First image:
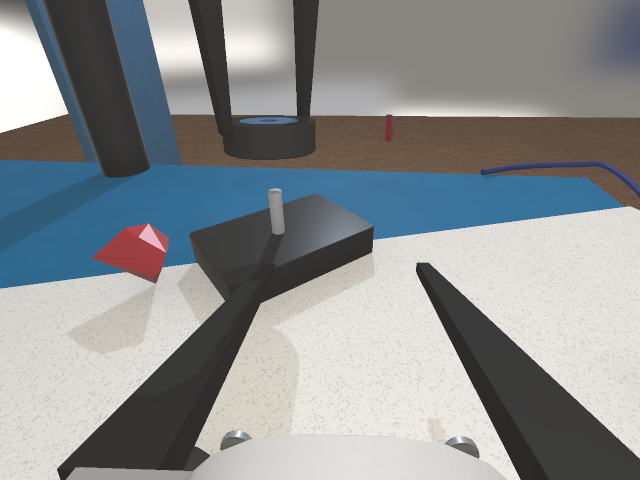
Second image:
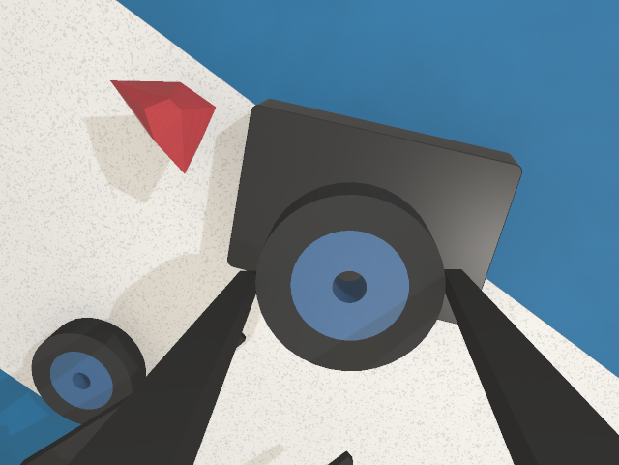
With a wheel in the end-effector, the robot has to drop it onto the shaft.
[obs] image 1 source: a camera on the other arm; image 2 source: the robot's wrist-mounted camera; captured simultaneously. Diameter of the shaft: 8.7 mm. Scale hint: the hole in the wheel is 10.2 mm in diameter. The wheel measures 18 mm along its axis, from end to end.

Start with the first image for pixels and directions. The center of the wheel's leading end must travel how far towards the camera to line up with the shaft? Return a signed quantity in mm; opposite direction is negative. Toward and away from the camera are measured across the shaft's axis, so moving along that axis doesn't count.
3.6
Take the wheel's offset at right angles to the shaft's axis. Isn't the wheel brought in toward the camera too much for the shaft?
No
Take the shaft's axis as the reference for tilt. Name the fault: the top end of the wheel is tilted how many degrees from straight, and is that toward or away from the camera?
6 degrees away from the camera
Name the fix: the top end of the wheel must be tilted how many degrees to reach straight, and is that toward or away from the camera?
6 degrees toward the camera
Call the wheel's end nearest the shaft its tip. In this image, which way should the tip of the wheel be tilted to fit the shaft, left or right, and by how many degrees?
Right, 3 degrees
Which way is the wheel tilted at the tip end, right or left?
Left
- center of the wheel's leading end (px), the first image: (270,150)
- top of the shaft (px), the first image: (274,191)
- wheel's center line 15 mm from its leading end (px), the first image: (269,125)
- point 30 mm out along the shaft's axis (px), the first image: (269,145)
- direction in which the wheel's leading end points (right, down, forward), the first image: [0.00, 0.90, 0.43]
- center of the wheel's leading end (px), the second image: (349,266)
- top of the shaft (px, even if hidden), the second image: (349,245)
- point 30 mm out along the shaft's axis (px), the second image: (340,278)
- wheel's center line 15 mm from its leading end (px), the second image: (349,283)
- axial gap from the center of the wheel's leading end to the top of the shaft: 25.8 mm
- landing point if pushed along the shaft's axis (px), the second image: (356,239)
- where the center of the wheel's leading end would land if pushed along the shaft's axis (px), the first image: (274,188)
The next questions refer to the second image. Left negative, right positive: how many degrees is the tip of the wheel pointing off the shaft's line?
-5°
